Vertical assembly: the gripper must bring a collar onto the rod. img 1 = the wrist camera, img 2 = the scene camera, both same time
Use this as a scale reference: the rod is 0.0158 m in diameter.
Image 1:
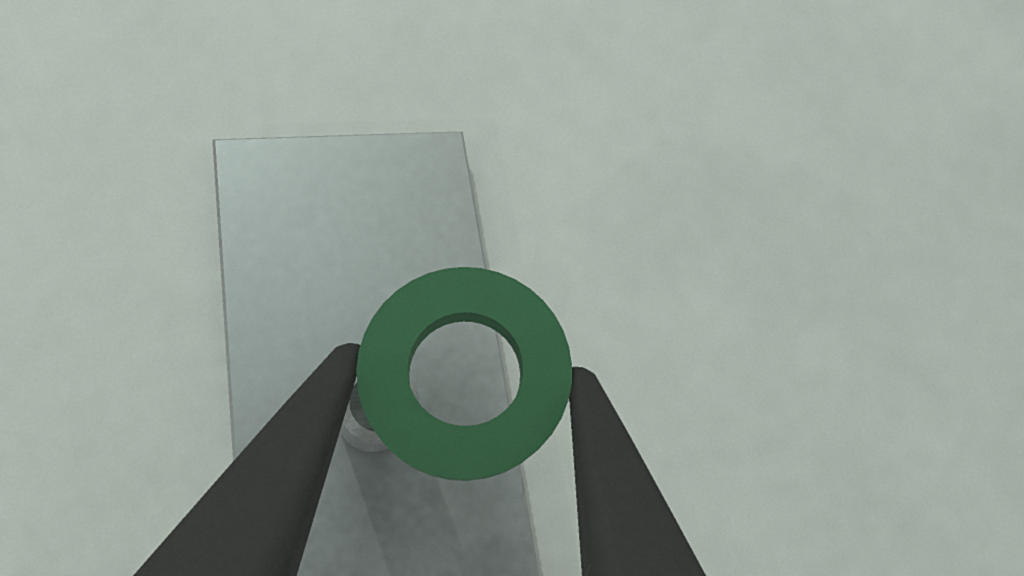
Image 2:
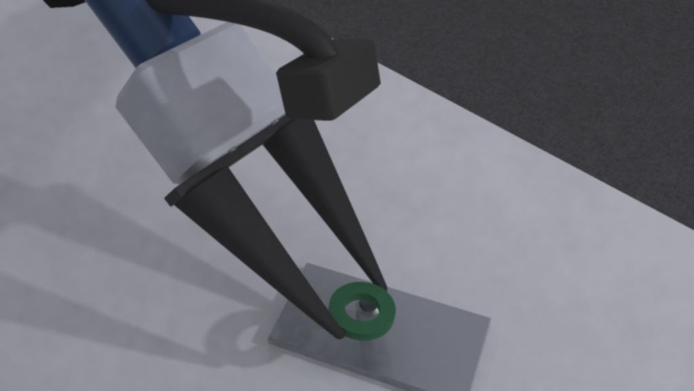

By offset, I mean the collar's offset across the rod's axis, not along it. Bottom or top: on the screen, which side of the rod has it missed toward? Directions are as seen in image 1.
top
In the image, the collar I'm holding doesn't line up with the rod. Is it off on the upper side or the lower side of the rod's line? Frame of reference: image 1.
upper
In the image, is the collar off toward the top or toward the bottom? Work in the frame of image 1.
Top
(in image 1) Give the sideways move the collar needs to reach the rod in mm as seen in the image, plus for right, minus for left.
-14.5 mm
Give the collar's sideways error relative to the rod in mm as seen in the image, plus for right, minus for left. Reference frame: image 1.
+14.5 mm
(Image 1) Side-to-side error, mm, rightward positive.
14.5 mm
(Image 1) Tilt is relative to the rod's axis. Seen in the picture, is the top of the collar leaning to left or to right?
left
